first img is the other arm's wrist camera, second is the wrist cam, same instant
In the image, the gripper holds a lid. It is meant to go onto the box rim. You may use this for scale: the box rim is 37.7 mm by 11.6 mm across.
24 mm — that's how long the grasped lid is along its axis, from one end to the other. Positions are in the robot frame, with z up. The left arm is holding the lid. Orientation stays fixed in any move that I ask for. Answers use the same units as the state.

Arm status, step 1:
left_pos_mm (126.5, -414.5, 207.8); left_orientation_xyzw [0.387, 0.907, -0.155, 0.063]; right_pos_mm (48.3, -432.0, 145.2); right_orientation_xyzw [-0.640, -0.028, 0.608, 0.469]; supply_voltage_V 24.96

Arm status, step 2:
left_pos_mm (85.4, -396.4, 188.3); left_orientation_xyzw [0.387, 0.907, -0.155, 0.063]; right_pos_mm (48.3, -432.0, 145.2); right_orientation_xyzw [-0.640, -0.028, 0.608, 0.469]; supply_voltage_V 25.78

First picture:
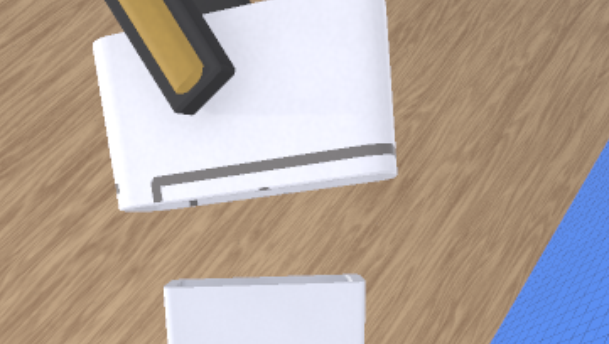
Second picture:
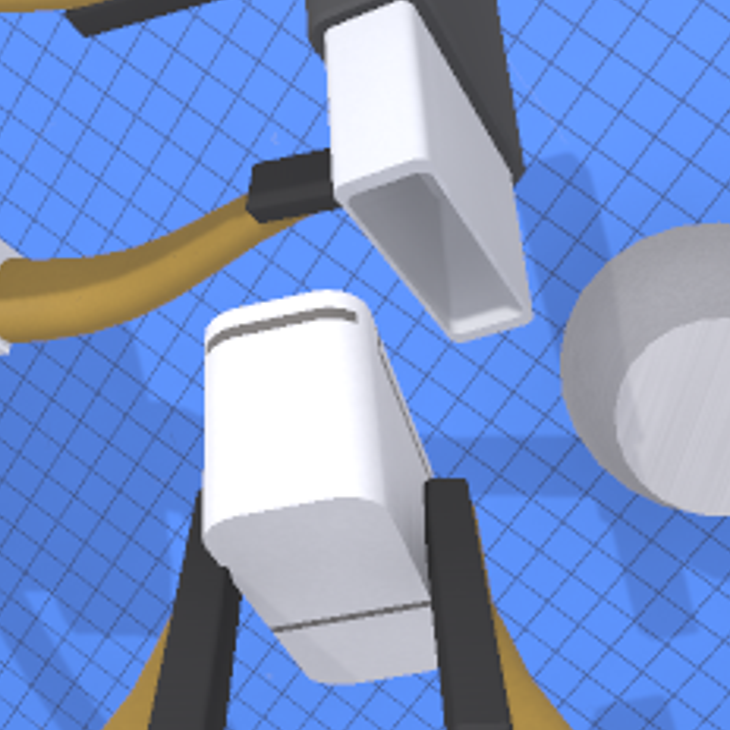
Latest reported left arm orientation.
[0.387, 0.907, -0.155, 0.063]

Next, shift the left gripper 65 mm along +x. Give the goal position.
(150.4, -396.4, 188.3)
